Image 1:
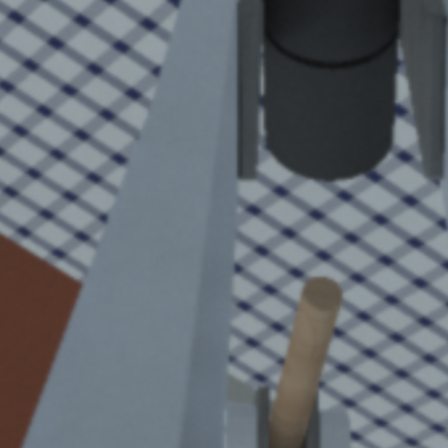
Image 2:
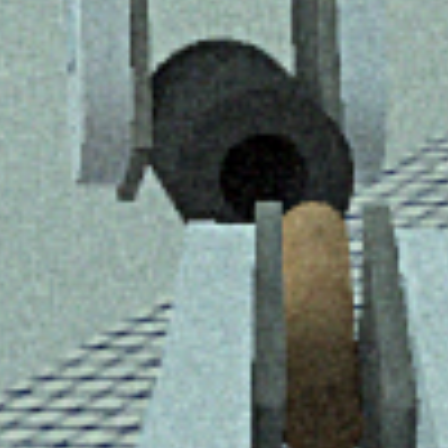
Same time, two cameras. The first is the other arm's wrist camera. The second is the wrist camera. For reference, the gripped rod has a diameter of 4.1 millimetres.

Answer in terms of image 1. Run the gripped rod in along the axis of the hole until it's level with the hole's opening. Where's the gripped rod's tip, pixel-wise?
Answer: [325, 138]
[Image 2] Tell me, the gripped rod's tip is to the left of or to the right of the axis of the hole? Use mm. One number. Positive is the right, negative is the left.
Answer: -0.3
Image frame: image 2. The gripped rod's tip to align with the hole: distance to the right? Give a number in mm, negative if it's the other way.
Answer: +0.3
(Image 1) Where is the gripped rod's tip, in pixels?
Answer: [322, 292]
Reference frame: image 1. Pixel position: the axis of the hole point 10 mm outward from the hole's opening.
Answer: [327, 204]
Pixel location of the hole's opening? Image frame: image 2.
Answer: [264, 178]
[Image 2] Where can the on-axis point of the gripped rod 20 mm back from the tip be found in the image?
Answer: [317, 330]
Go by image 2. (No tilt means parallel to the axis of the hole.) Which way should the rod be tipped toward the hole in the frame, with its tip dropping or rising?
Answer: dropping
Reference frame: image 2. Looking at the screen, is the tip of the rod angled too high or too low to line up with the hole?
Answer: Too high
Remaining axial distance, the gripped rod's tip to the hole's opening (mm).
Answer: 22.2 mm
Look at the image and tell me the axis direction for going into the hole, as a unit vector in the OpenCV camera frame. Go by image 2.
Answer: [-0.14, -0.21, 0.97]
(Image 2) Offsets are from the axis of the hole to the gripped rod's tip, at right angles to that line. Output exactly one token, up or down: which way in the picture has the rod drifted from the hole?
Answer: up
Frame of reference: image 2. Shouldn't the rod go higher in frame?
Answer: No
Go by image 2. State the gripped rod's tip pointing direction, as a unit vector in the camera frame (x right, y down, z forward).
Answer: [0.00, -0.25, 0.97]
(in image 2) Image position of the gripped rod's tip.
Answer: [312, 235]
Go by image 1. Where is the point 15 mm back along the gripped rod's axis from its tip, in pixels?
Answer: [300, 376]
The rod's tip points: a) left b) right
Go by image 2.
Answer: b
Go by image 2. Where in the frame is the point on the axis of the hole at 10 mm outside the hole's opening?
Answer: [287, 208]
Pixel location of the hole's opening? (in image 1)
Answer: [329, 132]
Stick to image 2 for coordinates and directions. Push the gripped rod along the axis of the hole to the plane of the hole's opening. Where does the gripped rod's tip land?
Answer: [259, 167]
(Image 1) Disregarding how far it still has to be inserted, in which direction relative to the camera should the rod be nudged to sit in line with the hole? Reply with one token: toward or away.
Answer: away
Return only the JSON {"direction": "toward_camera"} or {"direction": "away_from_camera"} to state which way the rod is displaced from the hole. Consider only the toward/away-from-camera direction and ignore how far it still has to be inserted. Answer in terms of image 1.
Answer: {"direction": "toward_camera"}
